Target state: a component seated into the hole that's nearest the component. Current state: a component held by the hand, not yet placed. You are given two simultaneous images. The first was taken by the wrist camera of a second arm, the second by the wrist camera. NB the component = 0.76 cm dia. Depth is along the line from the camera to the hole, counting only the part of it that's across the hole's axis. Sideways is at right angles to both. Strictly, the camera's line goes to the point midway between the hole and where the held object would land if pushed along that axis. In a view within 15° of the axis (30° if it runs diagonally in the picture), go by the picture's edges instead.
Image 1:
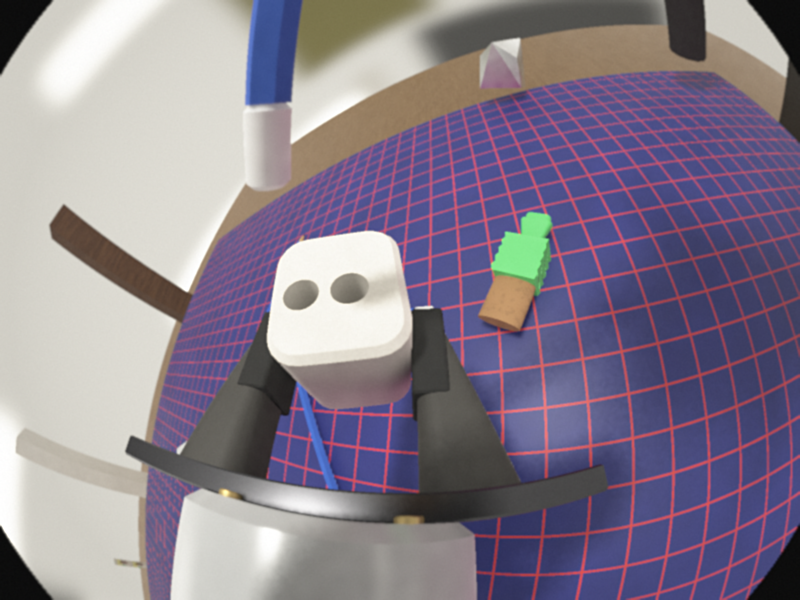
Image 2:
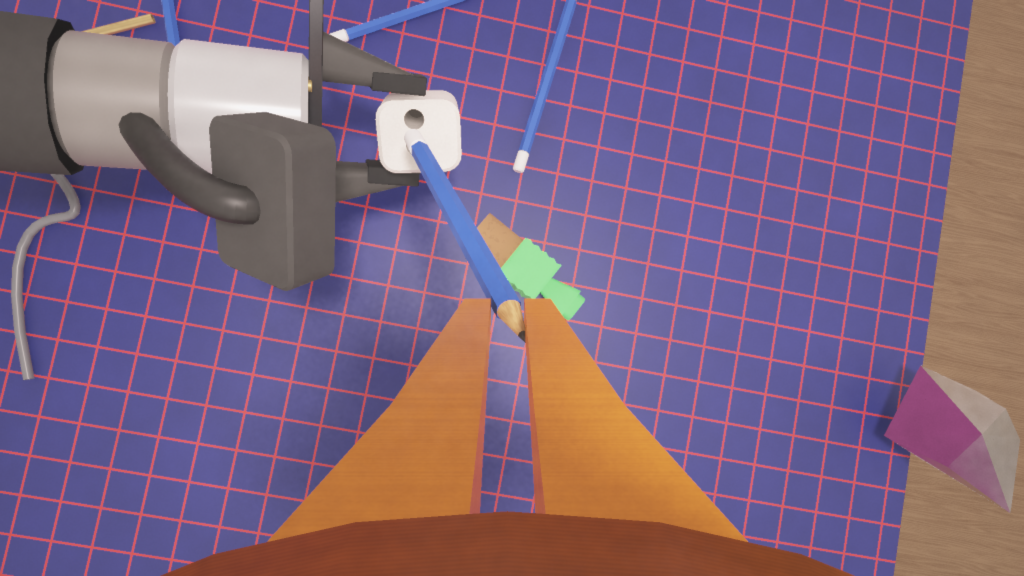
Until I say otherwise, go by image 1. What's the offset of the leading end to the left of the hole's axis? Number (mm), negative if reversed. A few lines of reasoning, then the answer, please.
Leading end at [268, 185], hole at [300, 294]
Gap along the axis ≈ 29.3 mm
Pushed straight in, it lands at [311, 292]
Its miss has a component of 10.4 px to the right
Scale that way ≈ 4.18 px/mm
Offset = 10.4 / 4.18 = 2.5 mm
=> -2.5

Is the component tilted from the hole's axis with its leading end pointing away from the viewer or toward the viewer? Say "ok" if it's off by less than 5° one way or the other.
Toward

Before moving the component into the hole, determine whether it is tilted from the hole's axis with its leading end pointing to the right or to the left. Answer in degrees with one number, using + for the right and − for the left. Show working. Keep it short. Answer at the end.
Leading end at [268, 185]
20 mm back along its center line: [269, 65]
If it were straight, that would be at [234, 72]
The difference has a component of 37.6 px to the right
At about 7.04 px/mm, that's 37.6 / 7.04 = 5.3 mm
Its tail end leans asin(5.3 / 20) = 15° that way, so its leading end points to the left
=> -15

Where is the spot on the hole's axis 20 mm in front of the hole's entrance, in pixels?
[271, 230]

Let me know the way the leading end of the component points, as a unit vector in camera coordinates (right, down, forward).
[-0.14, 0.76, 0.63]

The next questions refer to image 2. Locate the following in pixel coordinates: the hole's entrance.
[414, 119]

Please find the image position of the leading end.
[412, 136]

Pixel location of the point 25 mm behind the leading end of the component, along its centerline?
[425, 160]

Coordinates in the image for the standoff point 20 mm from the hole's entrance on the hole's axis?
[412, 126]

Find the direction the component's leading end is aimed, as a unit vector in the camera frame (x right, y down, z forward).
[-0.32, -0.56, 0.76]

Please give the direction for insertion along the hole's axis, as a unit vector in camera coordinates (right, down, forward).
[-0.10, -0.41, 0.91]

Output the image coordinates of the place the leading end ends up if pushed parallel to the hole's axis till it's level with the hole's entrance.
[414, 125]
